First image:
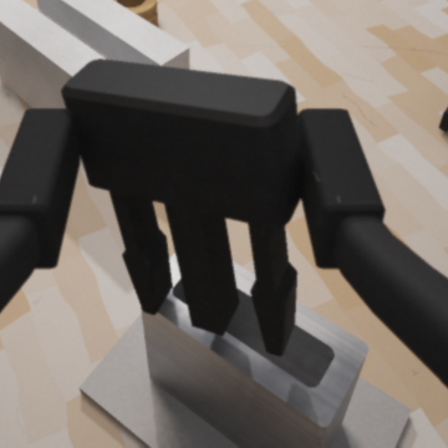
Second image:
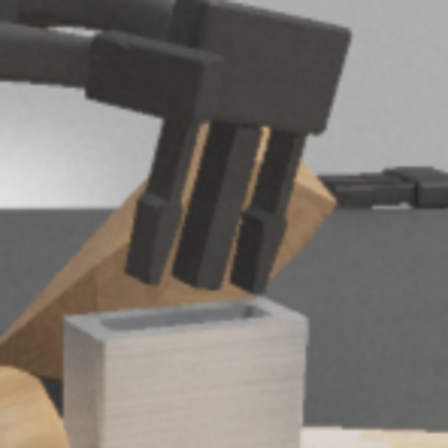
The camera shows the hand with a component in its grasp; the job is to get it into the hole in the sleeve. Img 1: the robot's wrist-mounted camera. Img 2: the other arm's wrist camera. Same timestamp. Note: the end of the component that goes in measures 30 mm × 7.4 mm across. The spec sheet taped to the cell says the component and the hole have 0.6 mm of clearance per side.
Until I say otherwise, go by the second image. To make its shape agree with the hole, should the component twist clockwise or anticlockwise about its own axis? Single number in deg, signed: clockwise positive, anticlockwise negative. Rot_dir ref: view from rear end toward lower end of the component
11
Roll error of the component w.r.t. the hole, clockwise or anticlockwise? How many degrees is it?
anticlockwise, 11 degrees
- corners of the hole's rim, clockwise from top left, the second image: x=93, y=320, x=252, y=304, x=276, y=315, x=113, y=332
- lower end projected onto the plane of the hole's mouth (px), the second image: x=193, y=309
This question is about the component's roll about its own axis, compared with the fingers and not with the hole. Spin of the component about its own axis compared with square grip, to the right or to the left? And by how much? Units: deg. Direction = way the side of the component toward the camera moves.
left, 27 degrees
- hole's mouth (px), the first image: x=249, y=320
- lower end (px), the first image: x=216, y=316
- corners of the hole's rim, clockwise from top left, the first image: x=194, y=260, x=337, y=351, x=314, y=391, x=168, y=292
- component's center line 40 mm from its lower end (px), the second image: x=254, y=61
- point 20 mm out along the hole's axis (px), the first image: x=255, y=259
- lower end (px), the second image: x=194, y=284
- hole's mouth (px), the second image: x=185, y=317
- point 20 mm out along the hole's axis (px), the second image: x=189, y=205
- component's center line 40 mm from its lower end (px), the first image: x=180, y=134
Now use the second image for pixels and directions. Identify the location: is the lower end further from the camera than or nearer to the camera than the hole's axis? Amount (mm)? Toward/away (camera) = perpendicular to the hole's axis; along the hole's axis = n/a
further, 6.3 mm
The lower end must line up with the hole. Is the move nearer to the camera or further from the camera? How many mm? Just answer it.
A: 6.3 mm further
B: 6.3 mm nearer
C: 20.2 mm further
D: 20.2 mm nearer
B
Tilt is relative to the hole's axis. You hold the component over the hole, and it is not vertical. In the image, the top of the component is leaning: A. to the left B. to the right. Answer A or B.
B
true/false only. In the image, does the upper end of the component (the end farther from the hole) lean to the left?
false
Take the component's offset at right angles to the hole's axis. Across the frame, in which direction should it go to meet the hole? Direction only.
left
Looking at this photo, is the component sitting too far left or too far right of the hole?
It's sitting too far right.
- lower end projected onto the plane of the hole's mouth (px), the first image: x=216, y=329
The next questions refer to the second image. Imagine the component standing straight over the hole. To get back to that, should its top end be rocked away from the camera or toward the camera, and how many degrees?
Toward the camera, 2 degrees.
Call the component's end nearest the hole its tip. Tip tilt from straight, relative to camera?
2° toward the camera.
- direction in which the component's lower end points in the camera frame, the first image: [0.15, 0.85, 0.50]
